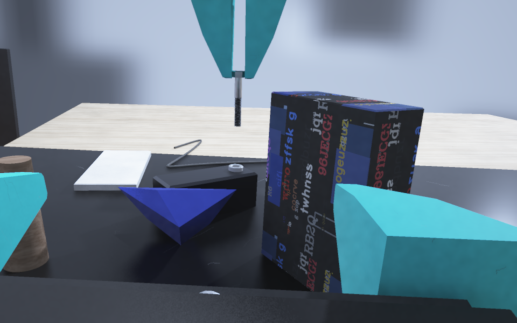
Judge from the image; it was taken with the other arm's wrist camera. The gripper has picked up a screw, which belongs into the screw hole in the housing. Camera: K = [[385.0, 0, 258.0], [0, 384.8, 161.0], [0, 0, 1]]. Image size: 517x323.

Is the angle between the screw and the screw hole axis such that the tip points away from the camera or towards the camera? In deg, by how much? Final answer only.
0°
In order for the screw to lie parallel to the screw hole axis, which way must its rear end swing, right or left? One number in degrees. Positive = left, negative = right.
-1
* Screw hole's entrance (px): (235, 165)
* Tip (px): (237, 126)
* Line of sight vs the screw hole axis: 74°
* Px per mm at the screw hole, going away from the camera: 0.4
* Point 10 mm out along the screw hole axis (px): (236, 151)
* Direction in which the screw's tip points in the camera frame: [-0.03, 0.96, 0.28]
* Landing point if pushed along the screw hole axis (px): (235, 165)
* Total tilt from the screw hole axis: 1°
